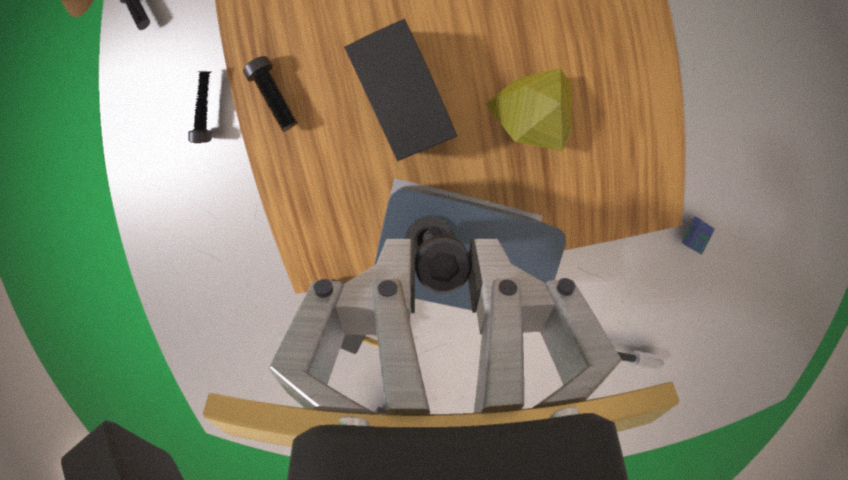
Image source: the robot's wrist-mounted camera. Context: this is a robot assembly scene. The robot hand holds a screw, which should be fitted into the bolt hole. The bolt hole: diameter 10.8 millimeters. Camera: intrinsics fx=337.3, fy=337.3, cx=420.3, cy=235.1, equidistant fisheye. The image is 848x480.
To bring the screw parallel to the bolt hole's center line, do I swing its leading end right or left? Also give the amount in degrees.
0 degrees
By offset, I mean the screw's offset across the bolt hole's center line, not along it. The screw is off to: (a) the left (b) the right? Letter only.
b
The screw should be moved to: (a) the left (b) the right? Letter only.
a
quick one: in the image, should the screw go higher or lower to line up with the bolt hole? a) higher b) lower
b
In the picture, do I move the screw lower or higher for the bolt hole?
Move it lower in the picture.
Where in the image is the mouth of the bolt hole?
(429, 241)
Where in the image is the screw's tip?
(435, 238)
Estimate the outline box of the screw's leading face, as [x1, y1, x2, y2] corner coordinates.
[423, 226, 447, 250]
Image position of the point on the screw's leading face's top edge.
(435, 226)
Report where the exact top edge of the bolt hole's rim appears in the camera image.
(429, 228)
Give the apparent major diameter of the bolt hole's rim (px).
26 px
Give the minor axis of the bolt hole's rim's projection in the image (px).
26 px
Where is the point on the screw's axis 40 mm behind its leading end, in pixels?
(443, 265)
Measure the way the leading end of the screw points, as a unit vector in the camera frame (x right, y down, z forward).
[-0.01, -0.17, 0.98]
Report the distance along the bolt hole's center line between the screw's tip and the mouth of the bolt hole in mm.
Hard to tell when looking along the axis: roughly 0 to 14 mm. A side view would settle it.
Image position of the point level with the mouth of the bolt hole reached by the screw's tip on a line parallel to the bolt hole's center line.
(434, 235)
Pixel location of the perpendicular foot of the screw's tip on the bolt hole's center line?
(430, 245)
